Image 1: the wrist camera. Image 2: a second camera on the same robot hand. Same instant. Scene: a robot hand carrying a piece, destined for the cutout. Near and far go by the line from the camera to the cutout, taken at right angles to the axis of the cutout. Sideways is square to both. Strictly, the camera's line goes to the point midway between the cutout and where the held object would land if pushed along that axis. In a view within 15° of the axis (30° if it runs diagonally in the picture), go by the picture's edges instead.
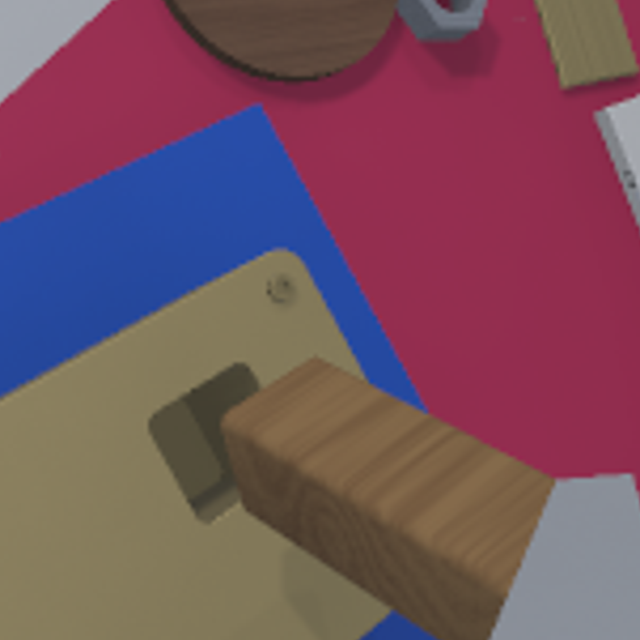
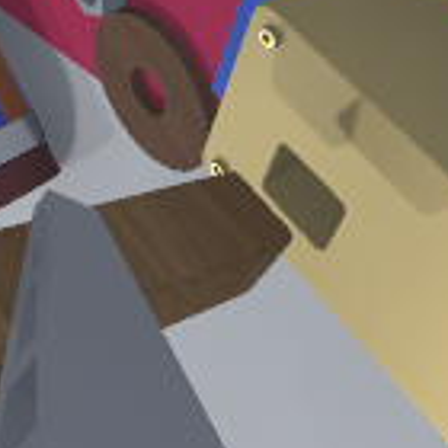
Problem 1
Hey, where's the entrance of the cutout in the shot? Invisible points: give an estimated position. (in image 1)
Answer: (225, 440)
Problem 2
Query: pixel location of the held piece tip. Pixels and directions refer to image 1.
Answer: (279, 431)
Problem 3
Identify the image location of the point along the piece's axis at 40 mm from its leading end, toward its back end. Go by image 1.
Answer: (494, 557)
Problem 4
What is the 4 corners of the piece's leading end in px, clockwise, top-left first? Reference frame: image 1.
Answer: (222, 416), (311, 359), (332, 445), (246, 505)
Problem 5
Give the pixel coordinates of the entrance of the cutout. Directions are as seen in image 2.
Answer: (301, 197)
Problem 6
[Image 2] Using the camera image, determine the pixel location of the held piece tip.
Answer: (241, 230)
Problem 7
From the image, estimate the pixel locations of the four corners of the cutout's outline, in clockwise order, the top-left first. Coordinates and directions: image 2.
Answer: (281, 140), (347, 208), (321, 254), (260, 187)
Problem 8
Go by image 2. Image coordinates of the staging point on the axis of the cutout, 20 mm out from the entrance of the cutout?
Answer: (223, 250)
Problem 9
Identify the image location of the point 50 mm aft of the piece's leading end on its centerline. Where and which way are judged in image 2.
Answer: (62, 291)
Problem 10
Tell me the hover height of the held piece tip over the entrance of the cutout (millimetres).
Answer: 15.1 mm
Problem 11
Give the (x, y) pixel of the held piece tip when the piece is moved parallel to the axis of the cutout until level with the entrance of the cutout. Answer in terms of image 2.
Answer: (299, 191)
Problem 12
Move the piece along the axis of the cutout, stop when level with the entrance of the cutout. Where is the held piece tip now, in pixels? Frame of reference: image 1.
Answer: (233, 443)
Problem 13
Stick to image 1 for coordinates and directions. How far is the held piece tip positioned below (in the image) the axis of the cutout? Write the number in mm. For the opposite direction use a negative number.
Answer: 0.7
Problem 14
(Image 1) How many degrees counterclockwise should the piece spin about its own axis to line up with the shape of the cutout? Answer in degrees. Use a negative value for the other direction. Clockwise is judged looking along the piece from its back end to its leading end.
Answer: 0
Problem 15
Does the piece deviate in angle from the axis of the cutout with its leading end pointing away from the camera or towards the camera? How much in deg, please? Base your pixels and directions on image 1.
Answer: towards, 10 degrees
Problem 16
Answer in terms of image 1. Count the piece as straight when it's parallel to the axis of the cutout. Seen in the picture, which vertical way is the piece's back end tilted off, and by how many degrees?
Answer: Down, 29°
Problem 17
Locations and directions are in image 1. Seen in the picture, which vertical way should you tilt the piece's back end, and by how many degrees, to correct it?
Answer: Up, 29°
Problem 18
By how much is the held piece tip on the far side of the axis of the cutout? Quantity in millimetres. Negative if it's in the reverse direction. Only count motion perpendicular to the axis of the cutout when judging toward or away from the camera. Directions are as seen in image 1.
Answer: 1.1
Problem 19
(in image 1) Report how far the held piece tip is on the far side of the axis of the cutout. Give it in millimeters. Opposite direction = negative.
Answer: 1.1
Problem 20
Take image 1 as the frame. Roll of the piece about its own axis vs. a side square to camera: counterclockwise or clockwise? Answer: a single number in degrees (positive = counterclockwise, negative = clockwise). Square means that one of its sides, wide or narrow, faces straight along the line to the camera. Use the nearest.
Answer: -34
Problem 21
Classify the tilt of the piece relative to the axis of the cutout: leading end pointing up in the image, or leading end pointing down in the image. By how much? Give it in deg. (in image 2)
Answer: down, 8 degrees
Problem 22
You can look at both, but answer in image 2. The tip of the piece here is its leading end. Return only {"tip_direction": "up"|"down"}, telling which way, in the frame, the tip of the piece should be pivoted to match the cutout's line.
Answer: {"tip_direction": "up"}
